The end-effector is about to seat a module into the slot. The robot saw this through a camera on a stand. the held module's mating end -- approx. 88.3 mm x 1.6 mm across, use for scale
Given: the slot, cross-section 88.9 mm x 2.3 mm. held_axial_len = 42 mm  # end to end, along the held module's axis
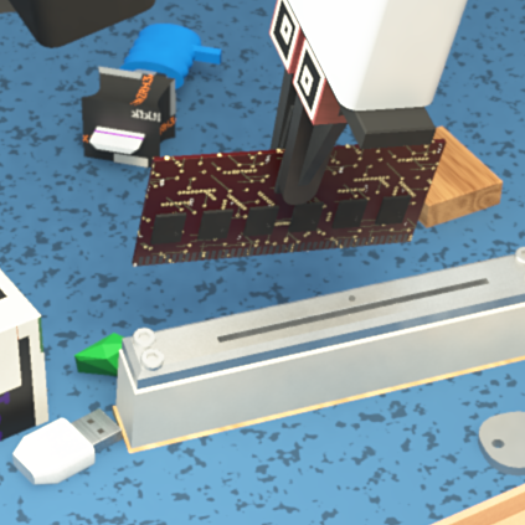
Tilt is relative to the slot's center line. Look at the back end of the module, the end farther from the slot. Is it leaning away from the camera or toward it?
Away
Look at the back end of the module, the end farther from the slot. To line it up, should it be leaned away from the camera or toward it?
Toward it
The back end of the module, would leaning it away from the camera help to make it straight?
No
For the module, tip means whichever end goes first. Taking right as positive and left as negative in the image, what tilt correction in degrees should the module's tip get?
4°
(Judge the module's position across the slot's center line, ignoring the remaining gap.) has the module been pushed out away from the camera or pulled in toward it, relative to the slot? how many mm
pushed out away from the camera, 2 mm
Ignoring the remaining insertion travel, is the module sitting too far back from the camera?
Yes.
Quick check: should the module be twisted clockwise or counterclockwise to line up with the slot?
counterclockwise
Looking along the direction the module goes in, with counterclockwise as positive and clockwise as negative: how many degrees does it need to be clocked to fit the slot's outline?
2°
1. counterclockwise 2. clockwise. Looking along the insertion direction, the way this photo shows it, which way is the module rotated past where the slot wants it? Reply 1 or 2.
2
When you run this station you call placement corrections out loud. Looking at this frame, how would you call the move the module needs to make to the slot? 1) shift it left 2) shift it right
2
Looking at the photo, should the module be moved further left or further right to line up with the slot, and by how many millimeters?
Further right, 27 mm
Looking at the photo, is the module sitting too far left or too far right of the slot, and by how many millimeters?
Too far left, 27 mm
